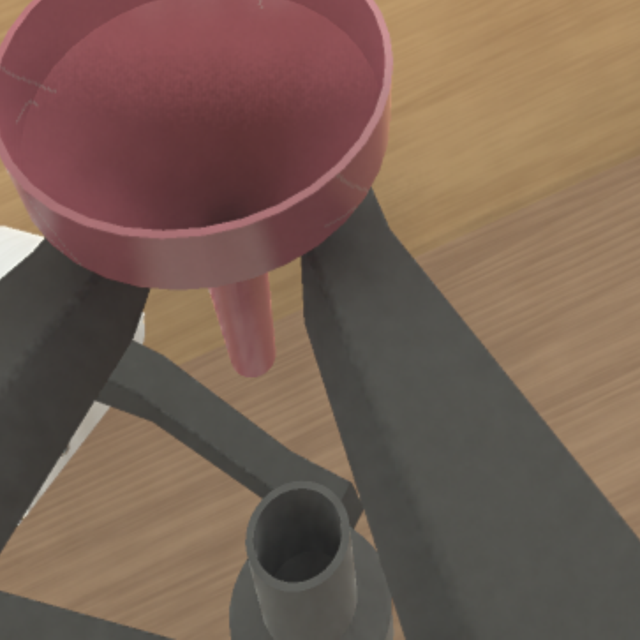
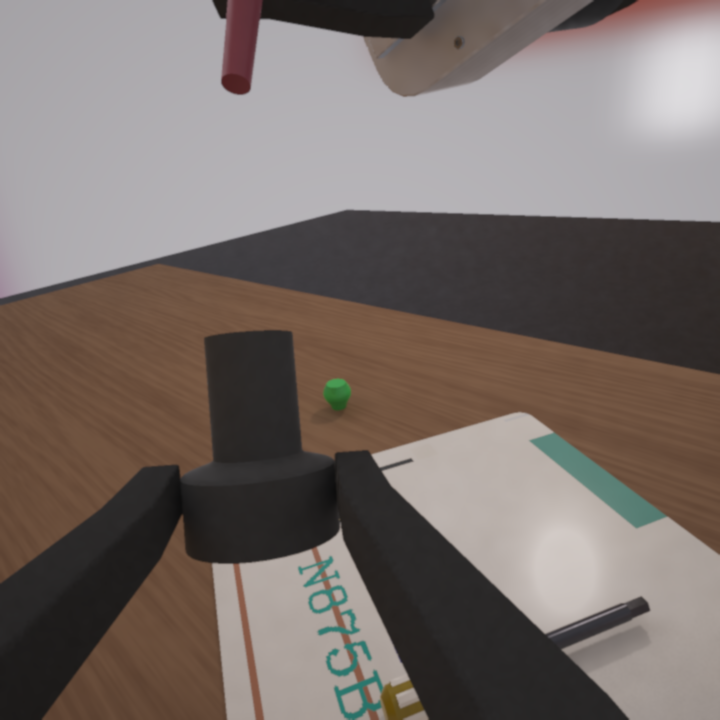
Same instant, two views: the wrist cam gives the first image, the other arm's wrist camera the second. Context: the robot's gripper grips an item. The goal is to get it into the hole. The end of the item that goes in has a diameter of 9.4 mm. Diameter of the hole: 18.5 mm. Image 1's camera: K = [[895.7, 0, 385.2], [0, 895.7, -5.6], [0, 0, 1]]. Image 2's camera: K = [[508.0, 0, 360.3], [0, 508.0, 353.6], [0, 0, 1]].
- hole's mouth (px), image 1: (297, 533)
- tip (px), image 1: (253, 354)
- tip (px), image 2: (236, 84)
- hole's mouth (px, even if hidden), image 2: (248, 335)
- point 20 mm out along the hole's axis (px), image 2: (242, 256)
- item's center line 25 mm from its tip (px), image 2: (244, 2)
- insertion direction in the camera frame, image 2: [0.09, 0.99, -0.04]
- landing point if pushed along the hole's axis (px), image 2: (256, 334)
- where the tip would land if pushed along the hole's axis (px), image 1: (289, 540)
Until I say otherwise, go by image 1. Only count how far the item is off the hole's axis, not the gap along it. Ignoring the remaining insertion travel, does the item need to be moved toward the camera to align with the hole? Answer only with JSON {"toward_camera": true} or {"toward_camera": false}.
{"toward_camera": false}
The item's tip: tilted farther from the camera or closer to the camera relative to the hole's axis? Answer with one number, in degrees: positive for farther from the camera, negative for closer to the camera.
12
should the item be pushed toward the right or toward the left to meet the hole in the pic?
toward the right
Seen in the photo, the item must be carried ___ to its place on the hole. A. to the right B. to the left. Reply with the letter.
A
